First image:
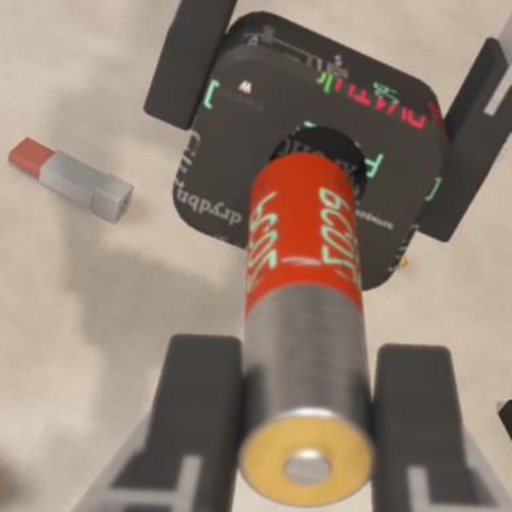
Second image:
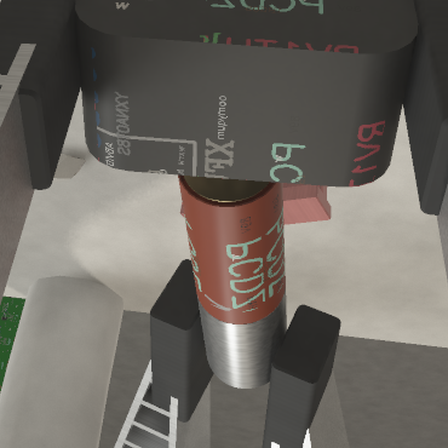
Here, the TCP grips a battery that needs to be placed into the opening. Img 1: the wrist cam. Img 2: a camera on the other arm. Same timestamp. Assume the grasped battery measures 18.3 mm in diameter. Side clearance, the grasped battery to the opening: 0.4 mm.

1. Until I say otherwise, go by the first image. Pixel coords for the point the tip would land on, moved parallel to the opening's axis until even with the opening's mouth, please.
[303, 173]

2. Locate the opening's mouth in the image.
[317, 176]

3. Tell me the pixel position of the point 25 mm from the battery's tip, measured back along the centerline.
[303, 282]

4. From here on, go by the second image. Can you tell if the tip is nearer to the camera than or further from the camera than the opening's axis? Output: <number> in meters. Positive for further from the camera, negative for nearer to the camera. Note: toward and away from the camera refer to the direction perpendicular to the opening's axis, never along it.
+0.001

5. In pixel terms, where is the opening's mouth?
[247, 113]

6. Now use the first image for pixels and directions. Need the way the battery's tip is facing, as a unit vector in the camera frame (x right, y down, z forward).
[-0.01, -0.72, 0.69]

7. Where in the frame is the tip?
[301, 199]

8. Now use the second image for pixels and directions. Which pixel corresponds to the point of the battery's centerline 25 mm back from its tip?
[237, 246]

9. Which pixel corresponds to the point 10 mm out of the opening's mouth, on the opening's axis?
[244, 157]

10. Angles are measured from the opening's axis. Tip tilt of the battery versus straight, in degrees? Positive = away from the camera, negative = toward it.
-6°

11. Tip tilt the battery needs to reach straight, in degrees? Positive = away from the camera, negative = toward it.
+6°

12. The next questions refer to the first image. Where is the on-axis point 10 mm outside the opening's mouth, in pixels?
[316, 197]

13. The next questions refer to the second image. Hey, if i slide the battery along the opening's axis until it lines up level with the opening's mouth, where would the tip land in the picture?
[232, 110]

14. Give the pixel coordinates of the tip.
[229, 163]

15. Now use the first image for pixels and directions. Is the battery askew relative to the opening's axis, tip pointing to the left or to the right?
Left
